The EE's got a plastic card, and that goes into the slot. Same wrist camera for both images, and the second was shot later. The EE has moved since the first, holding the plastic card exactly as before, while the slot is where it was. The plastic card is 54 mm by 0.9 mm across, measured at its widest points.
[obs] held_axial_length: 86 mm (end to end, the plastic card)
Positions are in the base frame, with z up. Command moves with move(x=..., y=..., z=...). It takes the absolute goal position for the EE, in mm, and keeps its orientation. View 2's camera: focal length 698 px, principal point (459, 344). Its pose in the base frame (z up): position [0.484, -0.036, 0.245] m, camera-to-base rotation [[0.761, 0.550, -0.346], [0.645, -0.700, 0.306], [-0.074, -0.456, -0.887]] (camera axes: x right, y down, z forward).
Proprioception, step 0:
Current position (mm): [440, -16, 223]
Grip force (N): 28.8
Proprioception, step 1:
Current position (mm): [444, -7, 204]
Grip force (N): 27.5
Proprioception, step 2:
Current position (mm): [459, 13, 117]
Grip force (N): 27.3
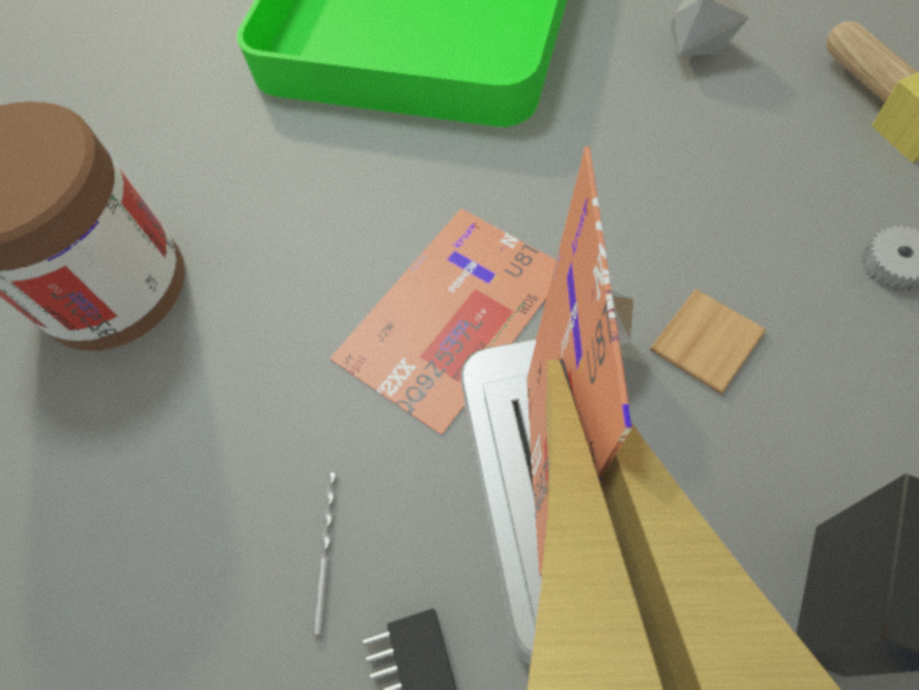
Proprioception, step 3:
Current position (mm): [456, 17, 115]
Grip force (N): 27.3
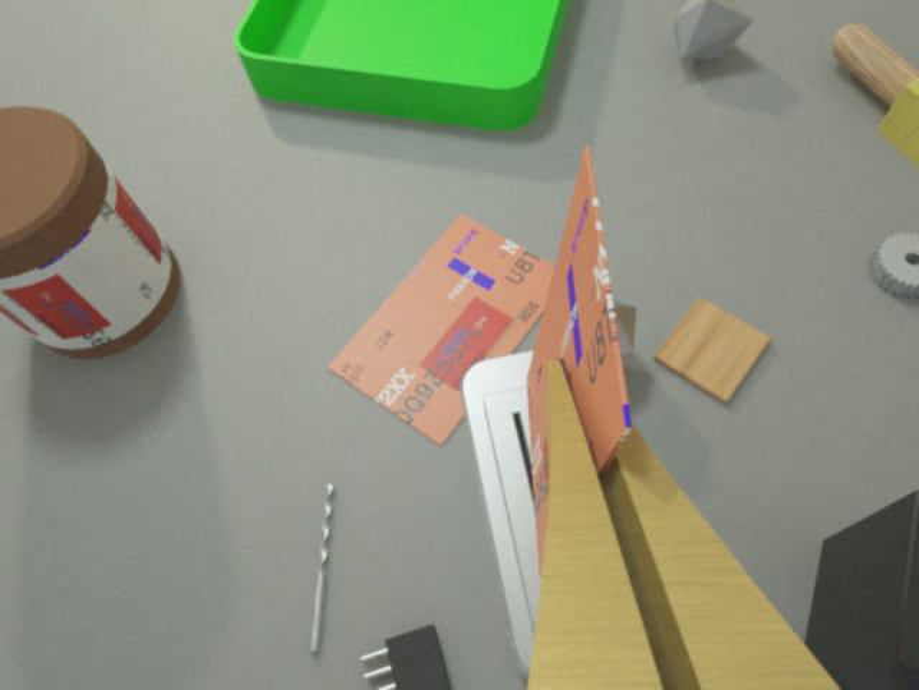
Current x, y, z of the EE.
[456, 17, 115]

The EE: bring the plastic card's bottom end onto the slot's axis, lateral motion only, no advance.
move(x=463, y=11, z=115)

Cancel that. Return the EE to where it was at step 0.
move(x=440, y=-16, z=223)

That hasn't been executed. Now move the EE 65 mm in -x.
move(x=391, y=17, z=115)
